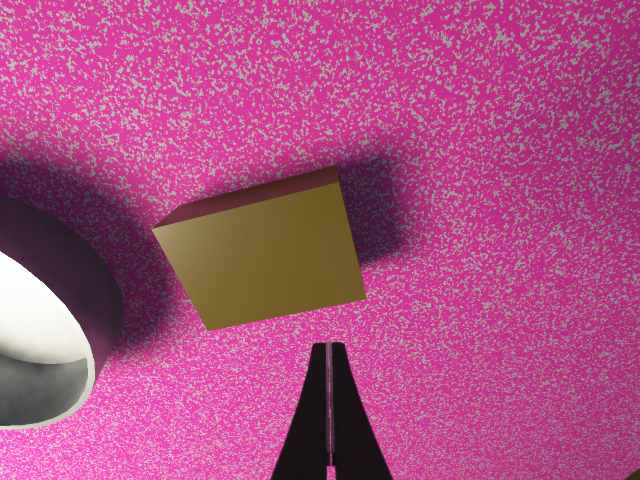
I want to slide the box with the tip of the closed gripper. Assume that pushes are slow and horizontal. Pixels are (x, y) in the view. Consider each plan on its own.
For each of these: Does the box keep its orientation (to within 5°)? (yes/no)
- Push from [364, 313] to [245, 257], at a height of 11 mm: no
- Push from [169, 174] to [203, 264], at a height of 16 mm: no
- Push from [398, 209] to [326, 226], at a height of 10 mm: yes
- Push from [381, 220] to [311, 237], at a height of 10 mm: yes
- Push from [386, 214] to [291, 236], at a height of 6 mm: yes
